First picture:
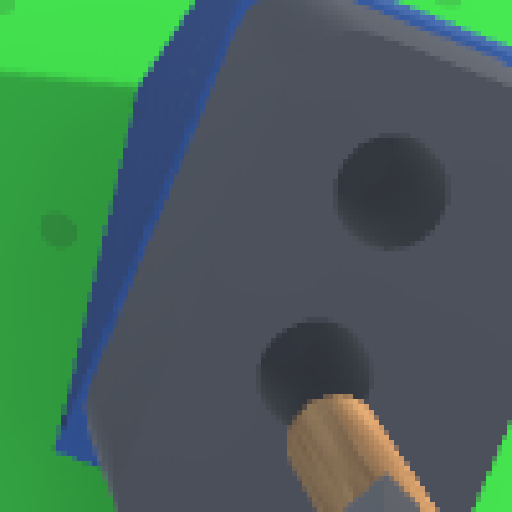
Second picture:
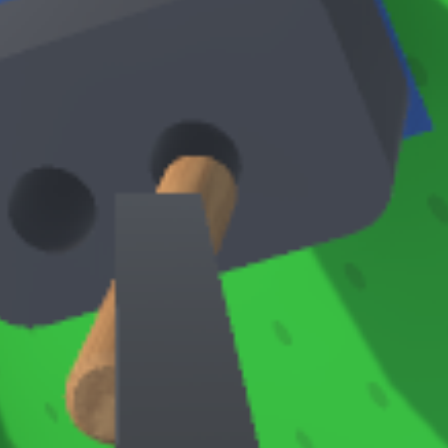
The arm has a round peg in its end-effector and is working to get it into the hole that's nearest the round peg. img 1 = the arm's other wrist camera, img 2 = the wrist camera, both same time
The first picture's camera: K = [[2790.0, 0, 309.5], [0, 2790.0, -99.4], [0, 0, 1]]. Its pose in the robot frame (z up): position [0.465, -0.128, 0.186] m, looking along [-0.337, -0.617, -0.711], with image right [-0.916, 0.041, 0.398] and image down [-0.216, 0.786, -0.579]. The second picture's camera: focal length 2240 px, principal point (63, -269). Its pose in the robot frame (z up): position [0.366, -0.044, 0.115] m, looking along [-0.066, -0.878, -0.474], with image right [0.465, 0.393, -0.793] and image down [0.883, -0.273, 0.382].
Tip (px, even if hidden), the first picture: (331, 437)
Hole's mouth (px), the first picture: (315, 376)
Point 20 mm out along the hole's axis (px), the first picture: (373, 466)
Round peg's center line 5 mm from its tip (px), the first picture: (348, 465)
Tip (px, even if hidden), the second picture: (199, 189)
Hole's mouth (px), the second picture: (195, 164)
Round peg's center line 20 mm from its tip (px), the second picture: (163, 276)
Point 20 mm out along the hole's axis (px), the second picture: (155, 261)
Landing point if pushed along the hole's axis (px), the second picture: (213, 154)
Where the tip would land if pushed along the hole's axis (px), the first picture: (310, 403)
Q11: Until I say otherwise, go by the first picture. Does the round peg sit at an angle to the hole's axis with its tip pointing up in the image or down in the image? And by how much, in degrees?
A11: Up, 4 degrees
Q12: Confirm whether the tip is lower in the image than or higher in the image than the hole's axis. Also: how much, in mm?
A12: Lower, 2 mm
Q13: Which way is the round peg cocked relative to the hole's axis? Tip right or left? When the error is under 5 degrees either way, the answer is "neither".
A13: neither
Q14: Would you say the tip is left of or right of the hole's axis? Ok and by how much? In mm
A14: 0 mm
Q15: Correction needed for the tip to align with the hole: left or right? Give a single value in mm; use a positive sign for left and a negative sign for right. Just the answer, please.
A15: 0
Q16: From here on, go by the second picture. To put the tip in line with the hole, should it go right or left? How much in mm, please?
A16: Left, 1 mm
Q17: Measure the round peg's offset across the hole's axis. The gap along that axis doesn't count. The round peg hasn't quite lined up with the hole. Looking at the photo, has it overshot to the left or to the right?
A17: It has overshot to the right.
